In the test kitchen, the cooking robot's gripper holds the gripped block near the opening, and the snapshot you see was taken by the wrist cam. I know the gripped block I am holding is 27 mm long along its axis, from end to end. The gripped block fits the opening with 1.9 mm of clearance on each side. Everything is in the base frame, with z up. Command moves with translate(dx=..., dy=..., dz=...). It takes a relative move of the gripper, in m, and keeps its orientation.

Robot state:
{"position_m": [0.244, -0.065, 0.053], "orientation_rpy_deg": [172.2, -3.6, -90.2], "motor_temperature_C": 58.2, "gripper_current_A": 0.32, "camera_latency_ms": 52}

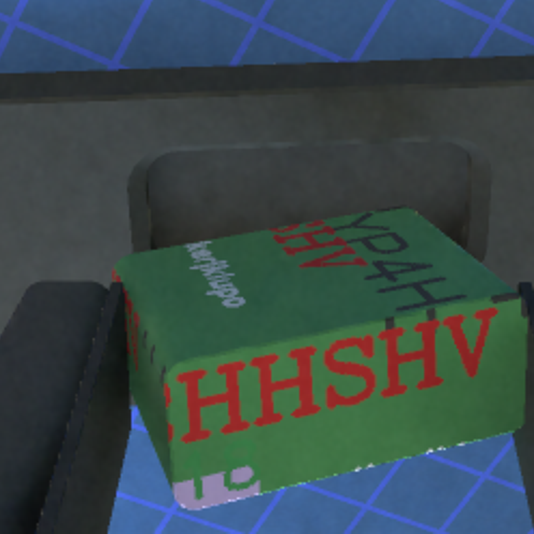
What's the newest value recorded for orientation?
[172.2, -3.6, -90.2]
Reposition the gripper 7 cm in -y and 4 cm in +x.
translate(dx=0.040, dy=-0.070, dz=0.000)
